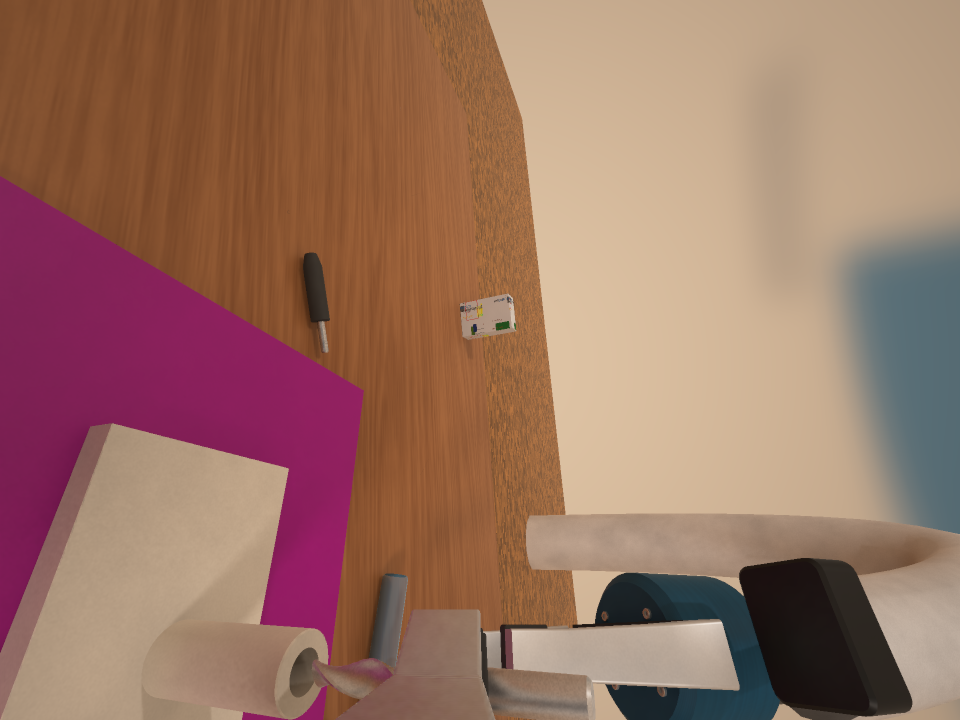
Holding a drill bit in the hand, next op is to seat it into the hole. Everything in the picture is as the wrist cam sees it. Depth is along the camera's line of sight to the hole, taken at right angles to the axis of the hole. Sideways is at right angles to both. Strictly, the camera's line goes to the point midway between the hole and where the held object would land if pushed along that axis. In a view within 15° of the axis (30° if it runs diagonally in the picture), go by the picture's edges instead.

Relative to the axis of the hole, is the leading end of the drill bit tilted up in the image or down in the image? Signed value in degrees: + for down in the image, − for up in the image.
+1
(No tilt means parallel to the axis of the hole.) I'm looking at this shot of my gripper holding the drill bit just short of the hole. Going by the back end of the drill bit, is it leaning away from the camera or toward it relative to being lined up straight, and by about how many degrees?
Away from the camera, 2°
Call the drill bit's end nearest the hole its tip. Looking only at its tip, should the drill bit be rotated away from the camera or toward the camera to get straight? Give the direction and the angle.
Away from the camera, 2°
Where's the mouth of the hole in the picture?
(304, 671)
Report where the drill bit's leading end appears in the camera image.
(318, 673)
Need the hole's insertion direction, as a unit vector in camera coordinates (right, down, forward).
[-0.93, 0.14, 0.33]
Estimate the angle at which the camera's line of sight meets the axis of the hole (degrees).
52°
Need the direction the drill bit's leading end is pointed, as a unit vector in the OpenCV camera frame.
[-0.95, 0.13, 0.29]
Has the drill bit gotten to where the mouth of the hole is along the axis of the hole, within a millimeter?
no
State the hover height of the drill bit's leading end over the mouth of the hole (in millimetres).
6 mm
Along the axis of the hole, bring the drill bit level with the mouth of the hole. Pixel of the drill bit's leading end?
(300, 671)
